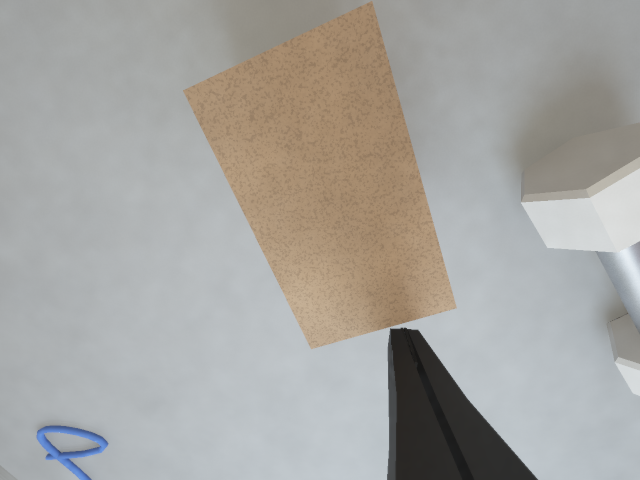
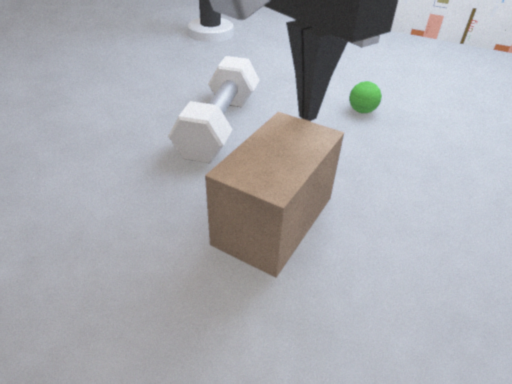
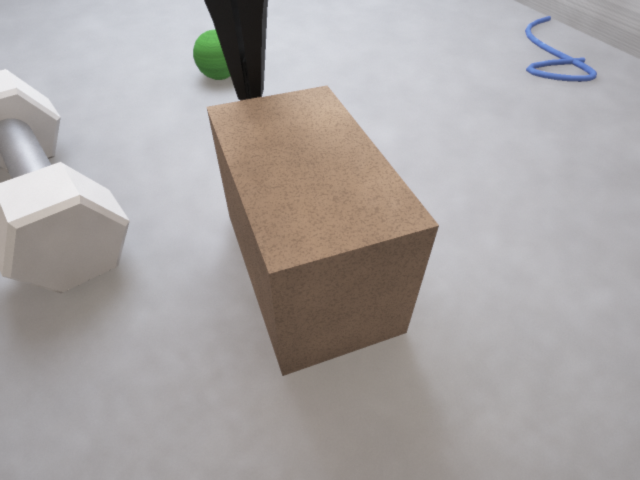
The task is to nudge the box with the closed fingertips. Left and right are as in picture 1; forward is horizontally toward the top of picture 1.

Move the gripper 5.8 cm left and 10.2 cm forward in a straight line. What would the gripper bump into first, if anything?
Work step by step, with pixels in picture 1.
Path of the gripper's tip: (402, 337) to (271, 111)
Height above the table: 7.8 cm to 7.8 cm
After 0.4 cm, a finger hits the box at (386, 326).
Answer: The box
